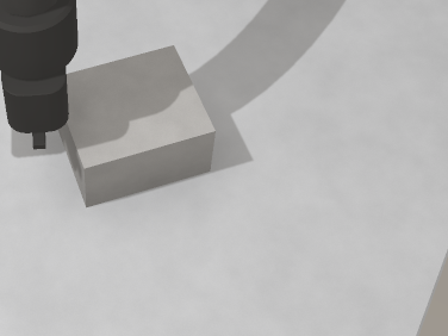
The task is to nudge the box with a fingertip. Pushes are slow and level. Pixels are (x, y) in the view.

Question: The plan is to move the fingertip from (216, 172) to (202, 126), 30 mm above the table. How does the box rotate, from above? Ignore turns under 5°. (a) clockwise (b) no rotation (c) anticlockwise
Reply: c
